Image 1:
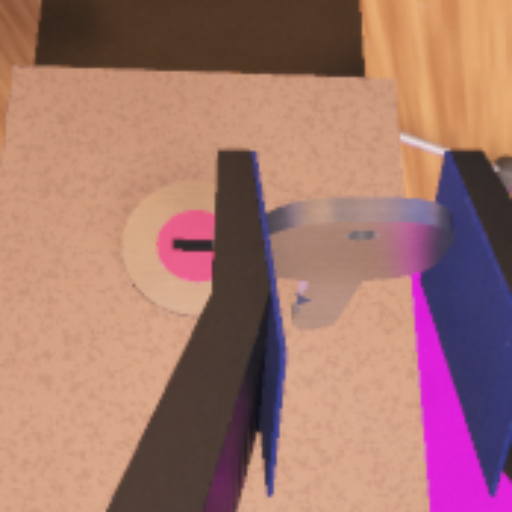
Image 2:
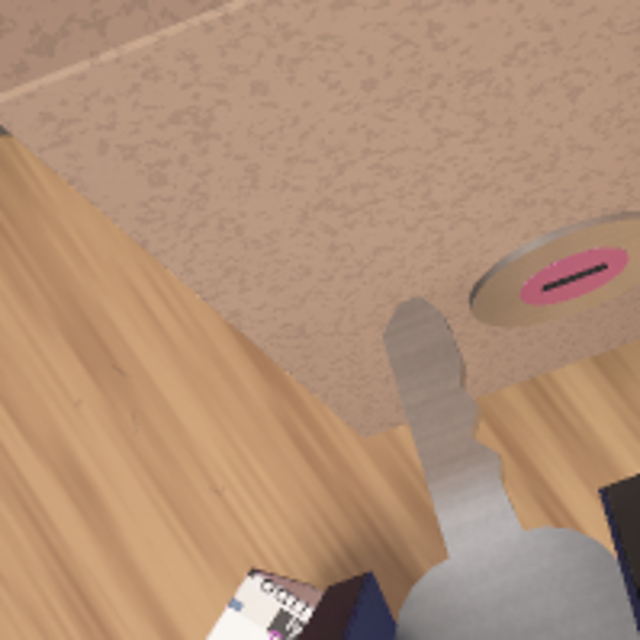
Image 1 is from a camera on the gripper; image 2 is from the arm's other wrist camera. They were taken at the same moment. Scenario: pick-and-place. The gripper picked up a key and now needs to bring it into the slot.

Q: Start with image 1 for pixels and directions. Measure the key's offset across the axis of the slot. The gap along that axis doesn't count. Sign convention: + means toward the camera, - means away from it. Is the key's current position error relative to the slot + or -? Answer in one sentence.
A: The error is +.
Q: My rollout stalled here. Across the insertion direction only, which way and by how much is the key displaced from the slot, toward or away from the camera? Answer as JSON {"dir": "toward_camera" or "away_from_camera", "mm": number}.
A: {"dir": "toward_camera", "mm": 11.4}
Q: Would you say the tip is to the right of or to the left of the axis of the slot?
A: right
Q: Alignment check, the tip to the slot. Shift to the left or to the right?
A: left
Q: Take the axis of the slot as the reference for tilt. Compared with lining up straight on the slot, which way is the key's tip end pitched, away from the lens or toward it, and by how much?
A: Away from the lens, 8.4°
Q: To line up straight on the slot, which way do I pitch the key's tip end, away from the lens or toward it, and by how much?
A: Toward the lens, 8.4°
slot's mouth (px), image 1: [196, 245]
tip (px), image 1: [306, 323]
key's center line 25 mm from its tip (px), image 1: [329, 281]
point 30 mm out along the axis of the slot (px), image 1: [204, 156]
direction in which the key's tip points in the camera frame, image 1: [0.00, 0.33, 0.94]
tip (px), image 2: [412, 303]
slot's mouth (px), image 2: [574, 277]
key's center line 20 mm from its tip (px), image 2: [462, 459]
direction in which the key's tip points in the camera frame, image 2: [-0.29, -0.90, 0.33]
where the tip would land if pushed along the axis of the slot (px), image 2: [407, 288]
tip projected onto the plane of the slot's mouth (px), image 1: [304, 327]
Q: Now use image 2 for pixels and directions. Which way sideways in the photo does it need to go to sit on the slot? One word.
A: right
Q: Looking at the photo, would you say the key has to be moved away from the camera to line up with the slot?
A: Yes
